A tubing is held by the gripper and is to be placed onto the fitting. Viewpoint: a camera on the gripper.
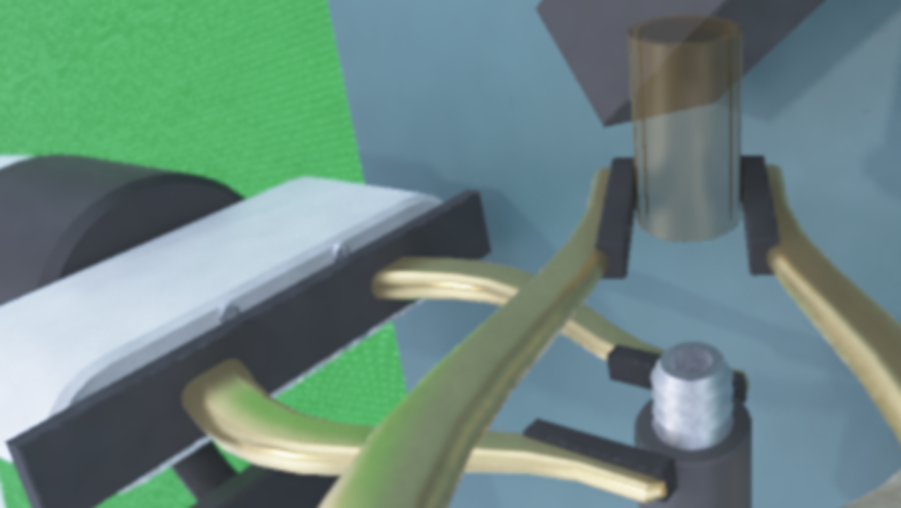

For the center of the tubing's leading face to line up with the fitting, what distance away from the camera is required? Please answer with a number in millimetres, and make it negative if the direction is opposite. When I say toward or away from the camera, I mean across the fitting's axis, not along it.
-7.8
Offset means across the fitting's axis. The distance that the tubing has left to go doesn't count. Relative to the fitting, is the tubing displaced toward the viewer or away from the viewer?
Away from the viewer
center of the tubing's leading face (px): (689, 217)
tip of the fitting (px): (691, 360)
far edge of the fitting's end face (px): (691, 341)
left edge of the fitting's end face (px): (660, 361)
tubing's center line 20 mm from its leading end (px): (687, 121)
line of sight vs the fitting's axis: 53.3°
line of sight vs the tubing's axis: 62.0°
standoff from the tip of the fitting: 27.8 mm
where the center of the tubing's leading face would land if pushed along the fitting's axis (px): (691, 337)
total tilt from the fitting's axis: 0.0°
